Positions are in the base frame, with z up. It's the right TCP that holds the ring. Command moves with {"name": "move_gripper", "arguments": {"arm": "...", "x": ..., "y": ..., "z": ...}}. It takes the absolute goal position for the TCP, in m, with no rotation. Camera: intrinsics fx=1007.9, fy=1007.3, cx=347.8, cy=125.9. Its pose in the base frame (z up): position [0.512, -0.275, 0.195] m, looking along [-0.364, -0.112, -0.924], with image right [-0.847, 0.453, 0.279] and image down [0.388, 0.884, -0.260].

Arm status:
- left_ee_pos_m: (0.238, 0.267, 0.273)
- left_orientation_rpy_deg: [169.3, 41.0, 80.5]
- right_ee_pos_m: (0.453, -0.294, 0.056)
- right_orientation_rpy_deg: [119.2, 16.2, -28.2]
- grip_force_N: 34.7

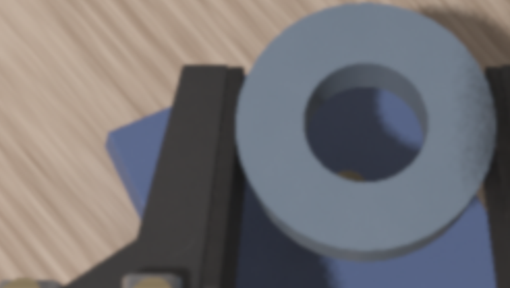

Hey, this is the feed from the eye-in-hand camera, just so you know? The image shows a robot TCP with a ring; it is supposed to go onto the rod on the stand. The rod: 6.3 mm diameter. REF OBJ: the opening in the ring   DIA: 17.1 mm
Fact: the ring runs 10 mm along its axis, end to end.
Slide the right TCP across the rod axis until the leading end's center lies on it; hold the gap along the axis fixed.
{"name": "move_gripper", "arguments": {"arm": "right", "x": 0.456, "y": -0.289, "z": 0.056}}
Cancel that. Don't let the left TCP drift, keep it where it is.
{"name": "move_gripper", "arguments": {"arm": "left", "x": 0.238, "y": 0.267, "z": 0.273}}
